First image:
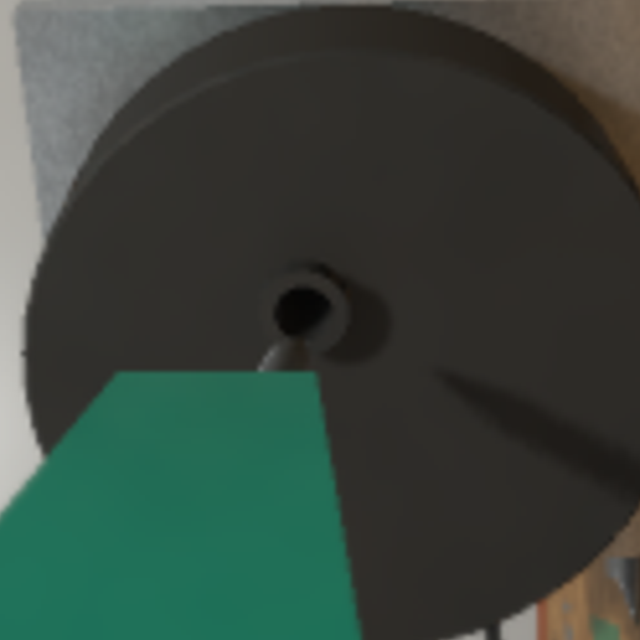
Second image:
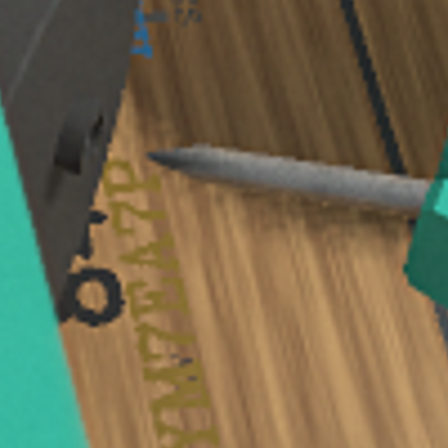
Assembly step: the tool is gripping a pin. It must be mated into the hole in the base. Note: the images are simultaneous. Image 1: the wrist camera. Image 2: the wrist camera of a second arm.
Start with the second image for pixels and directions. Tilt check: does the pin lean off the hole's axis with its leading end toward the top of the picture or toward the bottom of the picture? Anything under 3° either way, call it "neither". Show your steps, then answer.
Leading end at (146, 155)
30 mm back along its center line: (381, 192)
If it were straight, that would be at (374, 230)
The difference has a component of 38.1 px toward the top of the picture
At about 8.16 px/mm, that's 38.1 / 8.16 = 4.7 mm
Its back end leans asin(4.7 / 30) = 9° that way, so its leading end points toward the bottom of the picture
So: down
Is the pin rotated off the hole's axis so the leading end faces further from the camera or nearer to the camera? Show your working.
If it were straight, the pin would be seen about 81° from end-on
It's seen about 76° from end-on
Its back end leans 81 - 76 = 5° nearer to the camera, so its leading end points further from the camera
So: further
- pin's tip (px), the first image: (300, 340)
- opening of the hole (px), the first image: (303, 314)
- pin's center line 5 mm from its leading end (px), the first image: (291, 357)
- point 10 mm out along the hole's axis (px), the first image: (302, 352)
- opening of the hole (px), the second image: (93, 139)
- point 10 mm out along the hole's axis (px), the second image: (167, 163)
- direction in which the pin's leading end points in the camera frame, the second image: [-0.95, -0.16, 0.28]
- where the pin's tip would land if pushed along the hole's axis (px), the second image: (93, 138)
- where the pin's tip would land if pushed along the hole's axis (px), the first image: (301, 314)
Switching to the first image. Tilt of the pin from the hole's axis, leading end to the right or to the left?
right
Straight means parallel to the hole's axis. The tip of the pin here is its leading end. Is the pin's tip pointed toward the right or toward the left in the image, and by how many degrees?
Toward the right, 10°
